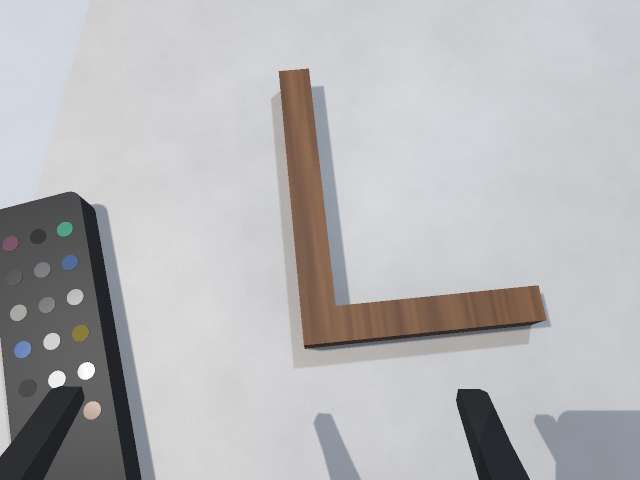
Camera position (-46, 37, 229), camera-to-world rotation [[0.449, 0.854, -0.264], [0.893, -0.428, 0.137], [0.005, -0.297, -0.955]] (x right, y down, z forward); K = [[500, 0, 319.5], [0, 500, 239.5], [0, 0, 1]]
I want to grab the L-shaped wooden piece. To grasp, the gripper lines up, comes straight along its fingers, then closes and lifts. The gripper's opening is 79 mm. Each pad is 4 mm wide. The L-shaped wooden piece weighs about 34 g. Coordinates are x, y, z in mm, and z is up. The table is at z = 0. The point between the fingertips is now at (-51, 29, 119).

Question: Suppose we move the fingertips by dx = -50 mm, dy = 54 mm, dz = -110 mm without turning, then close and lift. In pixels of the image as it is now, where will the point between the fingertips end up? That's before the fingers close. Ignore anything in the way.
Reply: (352, 238)

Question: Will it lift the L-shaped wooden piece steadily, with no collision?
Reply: Yes

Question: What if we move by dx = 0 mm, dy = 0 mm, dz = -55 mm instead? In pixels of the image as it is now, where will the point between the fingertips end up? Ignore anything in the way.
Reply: (285, 394)

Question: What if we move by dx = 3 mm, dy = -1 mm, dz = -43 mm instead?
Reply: (286, 405)
